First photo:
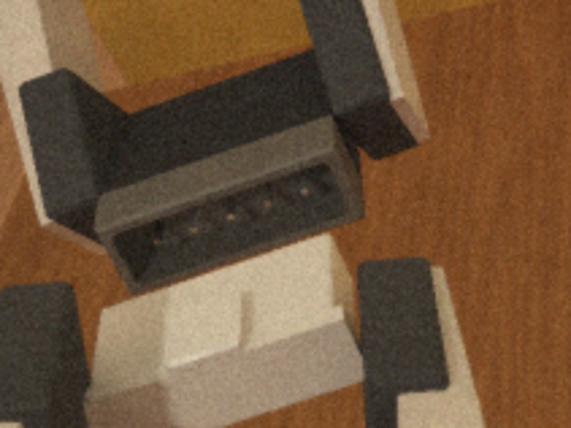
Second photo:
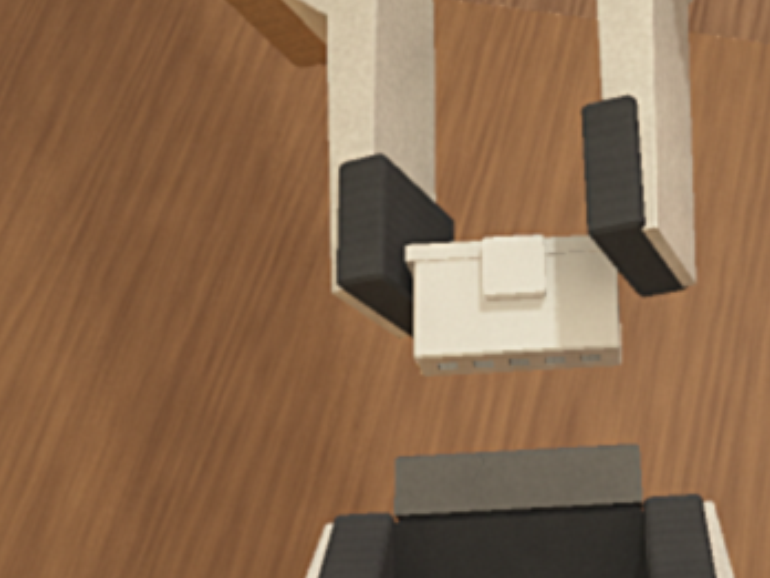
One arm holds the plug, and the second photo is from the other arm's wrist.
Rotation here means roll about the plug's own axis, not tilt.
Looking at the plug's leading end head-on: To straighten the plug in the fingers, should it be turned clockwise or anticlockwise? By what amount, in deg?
anticlockwise, 18°
